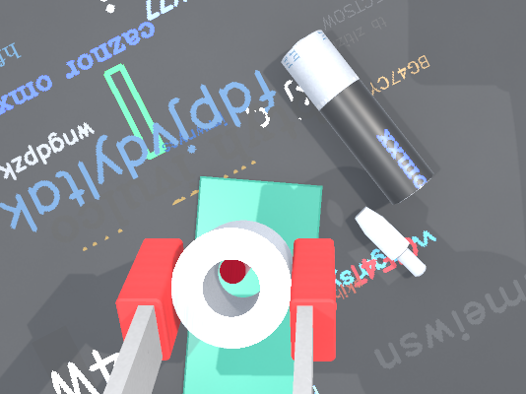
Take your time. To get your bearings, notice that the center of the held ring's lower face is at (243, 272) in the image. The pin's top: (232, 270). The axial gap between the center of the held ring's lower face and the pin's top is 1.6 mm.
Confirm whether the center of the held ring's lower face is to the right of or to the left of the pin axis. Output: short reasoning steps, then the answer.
Leading end at (243, 272), pin at (232, 270)
Gap along the axis ≈ 1.6 mm
Pushed straight on, it lands at (243, 271)
Its miss has a component of 11.1 px right
Scale that way ≈ 3.69 px/mm
Offset = 11.1 / 3.69 = 3.0 mm
Answer: right
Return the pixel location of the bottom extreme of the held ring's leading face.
(243, 324)
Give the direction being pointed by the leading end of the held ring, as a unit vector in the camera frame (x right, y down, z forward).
[0.02, 0.00, 1.00]
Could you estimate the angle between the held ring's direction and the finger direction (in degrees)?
28
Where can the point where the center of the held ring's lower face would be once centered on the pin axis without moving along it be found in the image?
(231, 271)
